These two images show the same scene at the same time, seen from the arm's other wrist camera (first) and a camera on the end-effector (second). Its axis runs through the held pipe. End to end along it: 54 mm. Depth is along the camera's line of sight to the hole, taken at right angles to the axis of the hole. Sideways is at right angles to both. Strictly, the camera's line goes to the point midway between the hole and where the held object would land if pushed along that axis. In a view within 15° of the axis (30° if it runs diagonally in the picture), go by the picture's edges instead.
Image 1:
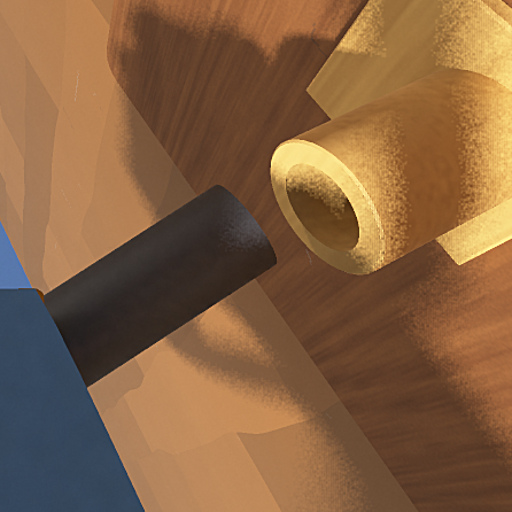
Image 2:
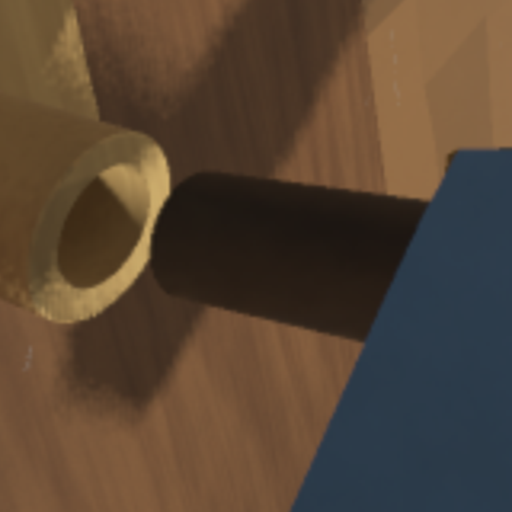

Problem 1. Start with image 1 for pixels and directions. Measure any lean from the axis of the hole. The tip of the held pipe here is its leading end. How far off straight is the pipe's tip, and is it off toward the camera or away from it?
13°, toward the camera
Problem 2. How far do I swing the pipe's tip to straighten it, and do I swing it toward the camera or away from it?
13°, away from the camera
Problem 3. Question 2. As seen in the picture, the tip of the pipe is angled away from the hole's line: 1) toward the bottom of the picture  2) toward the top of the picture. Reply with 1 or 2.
2
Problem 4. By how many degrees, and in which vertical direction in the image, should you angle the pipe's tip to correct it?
6° down
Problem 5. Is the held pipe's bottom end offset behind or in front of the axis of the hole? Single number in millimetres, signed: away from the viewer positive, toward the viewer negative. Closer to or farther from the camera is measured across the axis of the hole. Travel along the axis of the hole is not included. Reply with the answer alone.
1
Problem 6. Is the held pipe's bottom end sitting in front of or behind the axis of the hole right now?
Behind
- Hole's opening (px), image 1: (320, 207)
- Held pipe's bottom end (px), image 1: (243, 224)
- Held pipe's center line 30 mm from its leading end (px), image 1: (85, 326)
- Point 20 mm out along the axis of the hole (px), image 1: (215, 259)
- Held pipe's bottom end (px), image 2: (199, 233)
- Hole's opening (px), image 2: (106, 225)
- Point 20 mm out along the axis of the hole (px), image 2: (234, 270)
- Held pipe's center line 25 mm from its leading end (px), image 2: (355, 262)
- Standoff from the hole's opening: 12 mm
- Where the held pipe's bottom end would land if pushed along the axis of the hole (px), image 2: (122, 207)
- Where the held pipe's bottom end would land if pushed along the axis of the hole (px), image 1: (307, 193)
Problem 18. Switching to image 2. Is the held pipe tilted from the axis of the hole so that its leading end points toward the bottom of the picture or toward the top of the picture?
Down
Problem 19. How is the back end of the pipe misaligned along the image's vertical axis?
Tilted up
